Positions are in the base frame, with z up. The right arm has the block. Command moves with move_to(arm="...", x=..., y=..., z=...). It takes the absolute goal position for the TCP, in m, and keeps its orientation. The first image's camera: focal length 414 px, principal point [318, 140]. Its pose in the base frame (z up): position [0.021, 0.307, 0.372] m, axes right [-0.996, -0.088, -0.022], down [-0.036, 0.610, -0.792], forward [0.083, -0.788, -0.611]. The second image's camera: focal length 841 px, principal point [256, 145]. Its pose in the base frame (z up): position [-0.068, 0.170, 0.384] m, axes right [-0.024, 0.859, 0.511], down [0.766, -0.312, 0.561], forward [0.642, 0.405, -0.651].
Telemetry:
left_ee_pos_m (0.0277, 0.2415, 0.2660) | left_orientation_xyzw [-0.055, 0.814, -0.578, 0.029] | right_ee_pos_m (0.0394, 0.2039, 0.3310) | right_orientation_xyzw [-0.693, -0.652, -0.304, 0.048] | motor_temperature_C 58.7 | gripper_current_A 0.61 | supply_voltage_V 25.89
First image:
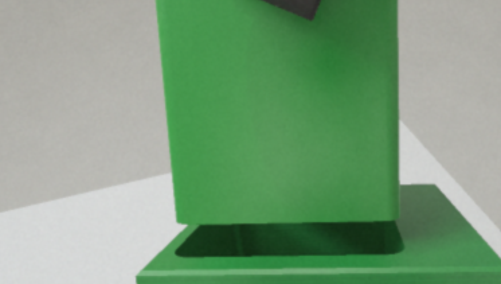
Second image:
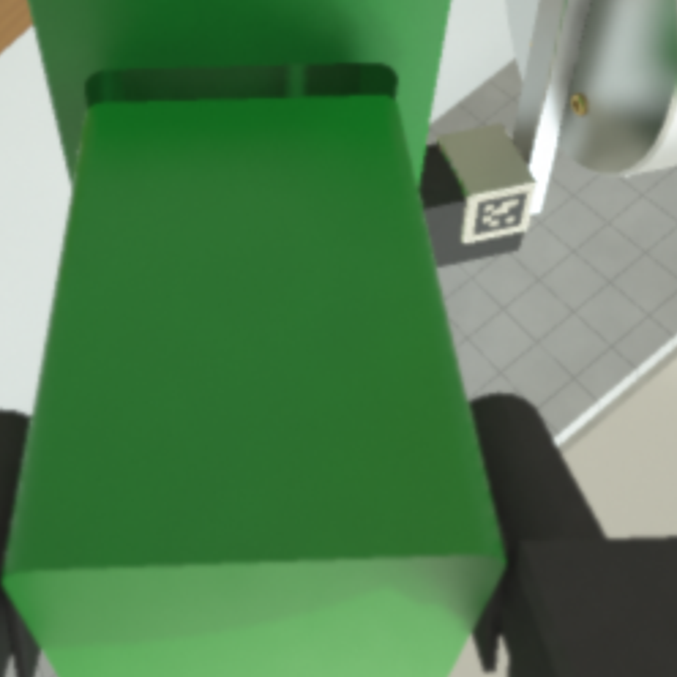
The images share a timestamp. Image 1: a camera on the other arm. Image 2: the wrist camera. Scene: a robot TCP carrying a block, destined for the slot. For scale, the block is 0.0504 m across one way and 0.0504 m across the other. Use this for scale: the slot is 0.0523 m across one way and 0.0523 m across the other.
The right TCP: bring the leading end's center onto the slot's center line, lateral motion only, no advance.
move_to(arm="right", x=0.0394, y=0.2039, z=0.3310)
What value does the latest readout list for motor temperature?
58.7 C
